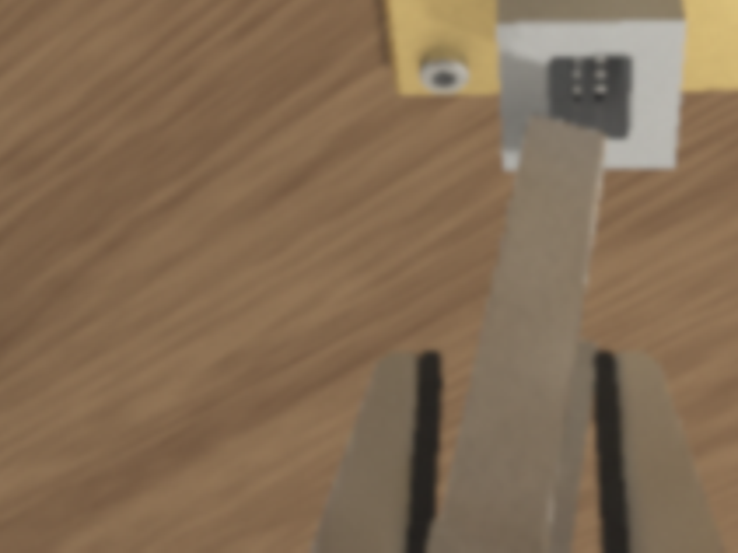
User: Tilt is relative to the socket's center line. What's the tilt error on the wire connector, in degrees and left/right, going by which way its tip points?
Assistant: 13° right

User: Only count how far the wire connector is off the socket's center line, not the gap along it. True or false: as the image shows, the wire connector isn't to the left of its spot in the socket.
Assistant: False

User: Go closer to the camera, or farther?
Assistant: Closer.

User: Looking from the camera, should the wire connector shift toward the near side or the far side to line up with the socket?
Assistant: Near side

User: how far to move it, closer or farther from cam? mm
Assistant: closer, 3 mm

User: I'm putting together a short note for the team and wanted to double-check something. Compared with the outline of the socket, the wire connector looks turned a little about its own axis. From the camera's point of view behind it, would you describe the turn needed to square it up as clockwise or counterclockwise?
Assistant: Counterclockwise
